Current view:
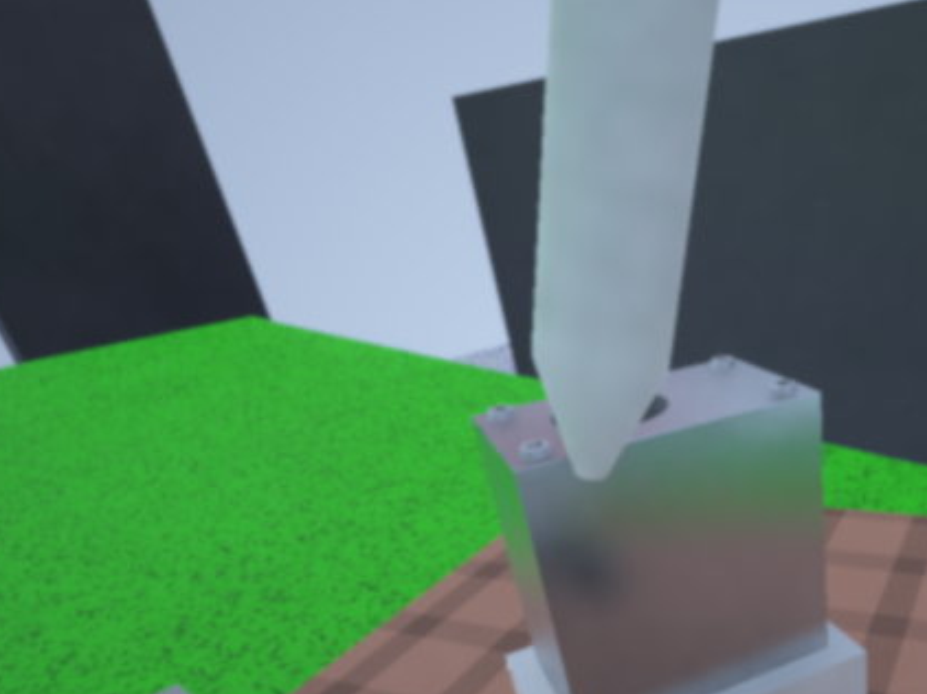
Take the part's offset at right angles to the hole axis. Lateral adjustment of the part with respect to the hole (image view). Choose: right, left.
Right
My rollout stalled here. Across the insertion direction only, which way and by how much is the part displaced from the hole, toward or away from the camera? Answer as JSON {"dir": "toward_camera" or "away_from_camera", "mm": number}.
{"dir": "toward_camera", "mm": 35.4}
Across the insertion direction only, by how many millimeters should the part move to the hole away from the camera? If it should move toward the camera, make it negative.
+35.4 mm
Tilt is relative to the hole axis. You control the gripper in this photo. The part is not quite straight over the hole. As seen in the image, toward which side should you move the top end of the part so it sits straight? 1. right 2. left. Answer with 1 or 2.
2
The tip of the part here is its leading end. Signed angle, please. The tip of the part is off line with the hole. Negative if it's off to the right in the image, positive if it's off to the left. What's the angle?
15°
